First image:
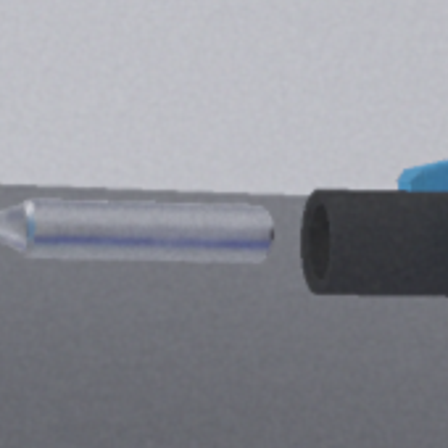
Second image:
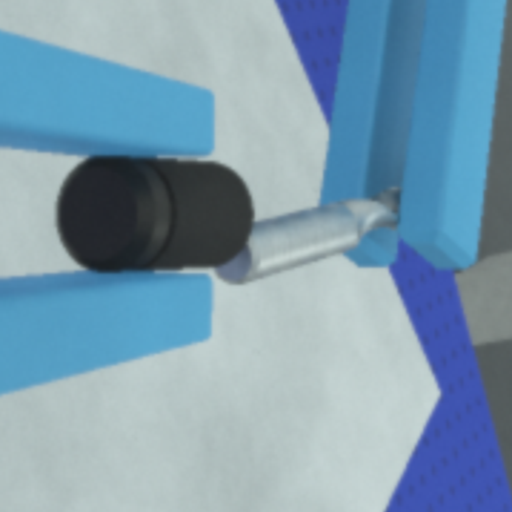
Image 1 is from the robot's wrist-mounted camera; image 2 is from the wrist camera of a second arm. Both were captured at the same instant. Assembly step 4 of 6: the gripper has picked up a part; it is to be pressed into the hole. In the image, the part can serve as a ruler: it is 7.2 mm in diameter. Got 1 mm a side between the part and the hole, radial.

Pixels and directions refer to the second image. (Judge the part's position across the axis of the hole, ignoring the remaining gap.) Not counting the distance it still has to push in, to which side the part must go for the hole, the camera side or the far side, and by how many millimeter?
To the far side, 1 mm.

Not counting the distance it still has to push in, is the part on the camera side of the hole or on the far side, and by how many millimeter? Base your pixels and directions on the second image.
On the camera side, 1 mm.
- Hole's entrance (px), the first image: (316, 241)
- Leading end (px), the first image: (264, 234)
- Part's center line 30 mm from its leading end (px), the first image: (32, 228)
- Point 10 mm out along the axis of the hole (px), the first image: (236, 240)
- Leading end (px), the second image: (231, 257)
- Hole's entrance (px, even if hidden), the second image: (206, 214)
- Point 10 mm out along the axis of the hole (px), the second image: (245, 215)
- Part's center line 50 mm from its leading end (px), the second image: (388, 213)
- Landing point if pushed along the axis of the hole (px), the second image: (212, 258)
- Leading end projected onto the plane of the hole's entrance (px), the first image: (303, 234)
